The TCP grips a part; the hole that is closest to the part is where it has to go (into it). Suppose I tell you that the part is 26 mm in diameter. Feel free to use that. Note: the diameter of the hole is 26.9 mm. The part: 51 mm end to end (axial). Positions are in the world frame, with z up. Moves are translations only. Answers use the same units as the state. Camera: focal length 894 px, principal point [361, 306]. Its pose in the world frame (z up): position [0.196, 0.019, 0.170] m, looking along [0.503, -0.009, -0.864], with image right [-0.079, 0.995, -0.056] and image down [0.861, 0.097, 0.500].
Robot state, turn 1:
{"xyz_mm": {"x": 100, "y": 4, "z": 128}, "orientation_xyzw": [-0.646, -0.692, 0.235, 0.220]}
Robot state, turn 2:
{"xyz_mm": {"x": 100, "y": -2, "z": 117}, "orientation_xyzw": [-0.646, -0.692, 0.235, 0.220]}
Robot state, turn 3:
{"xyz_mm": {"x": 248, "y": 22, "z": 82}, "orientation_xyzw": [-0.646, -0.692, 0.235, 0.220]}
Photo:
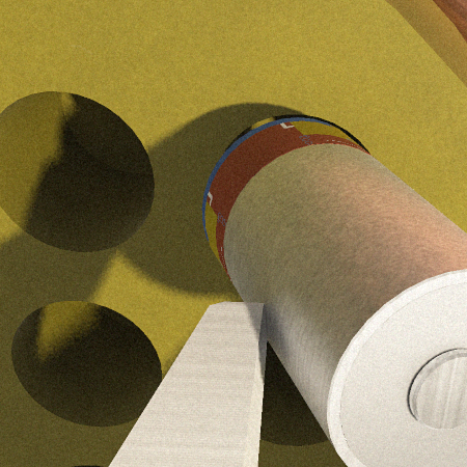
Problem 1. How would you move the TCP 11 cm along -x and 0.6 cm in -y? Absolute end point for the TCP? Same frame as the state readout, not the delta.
{"x": 138, "y": 16, "z": 82}
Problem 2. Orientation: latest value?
[-0.646, -0.692, 0.235, 0.220]
